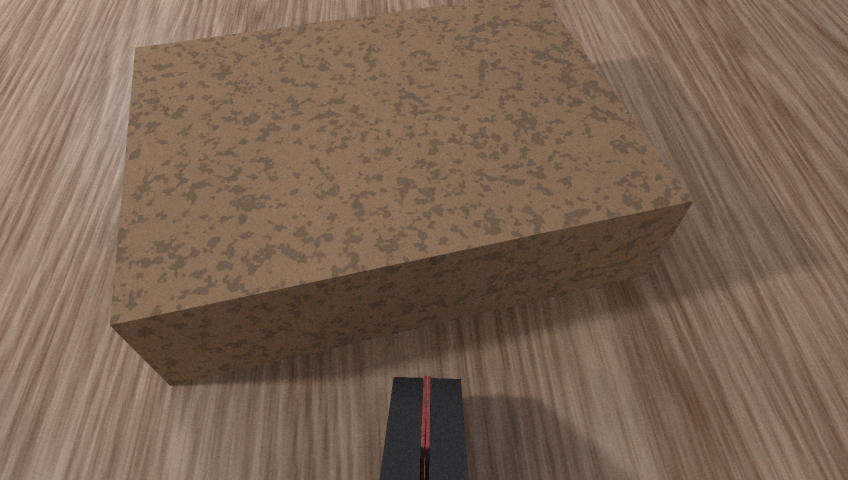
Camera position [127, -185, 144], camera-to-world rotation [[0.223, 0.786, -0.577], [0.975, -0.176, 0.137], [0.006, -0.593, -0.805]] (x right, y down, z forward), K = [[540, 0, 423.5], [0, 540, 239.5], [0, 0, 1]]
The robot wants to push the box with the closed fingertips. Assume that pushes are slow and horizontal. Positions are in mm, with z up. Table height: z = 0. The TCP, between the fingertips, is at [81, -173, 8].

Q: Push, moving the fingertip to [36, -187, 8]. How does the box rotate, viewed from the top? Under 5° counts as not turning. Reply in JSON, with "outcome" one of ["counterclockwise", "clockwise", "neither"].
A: {"outcome": "clockwise"}
